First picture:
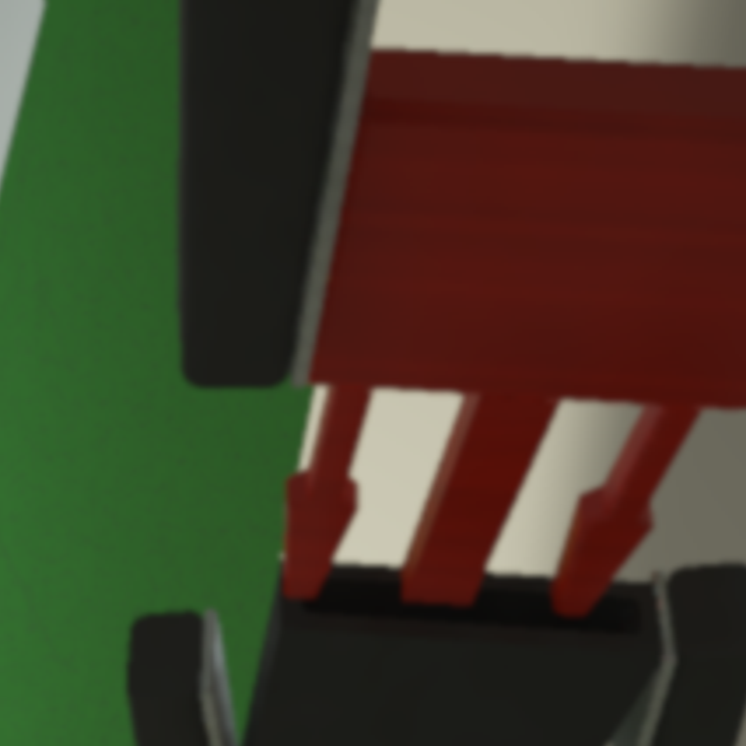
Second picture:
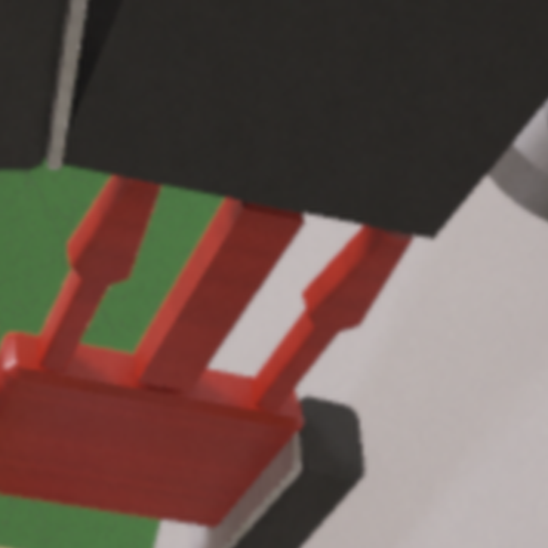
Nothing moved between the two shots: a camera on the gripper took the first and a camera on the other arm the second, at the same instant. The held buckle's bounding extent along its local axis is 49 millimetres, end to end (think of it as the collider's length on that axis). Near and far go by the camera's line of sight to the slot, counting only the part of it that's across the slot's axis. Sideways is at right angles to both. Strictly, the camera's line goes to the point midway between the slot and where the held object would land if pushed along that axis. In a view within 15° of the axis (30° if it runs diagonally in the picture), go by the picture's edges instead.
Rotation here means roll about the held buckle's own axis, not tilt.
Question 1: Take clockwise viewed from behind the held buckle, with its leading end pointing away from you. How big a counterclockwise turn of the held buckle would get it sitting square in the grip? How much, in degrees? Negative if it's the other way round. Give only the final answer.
4
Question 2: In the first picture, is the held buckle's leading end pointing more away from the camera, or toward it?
Away
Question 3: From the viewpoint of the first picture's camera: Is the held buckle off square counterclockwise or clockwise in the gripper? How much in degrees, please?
Clockwise, 4 deg
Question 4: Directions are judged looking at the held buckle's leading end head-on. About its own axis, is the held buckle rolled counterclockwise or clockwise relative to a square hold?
Counterclockwise
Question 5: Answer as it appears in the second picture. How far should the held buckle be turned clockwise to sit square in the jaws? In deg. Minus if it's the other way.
4
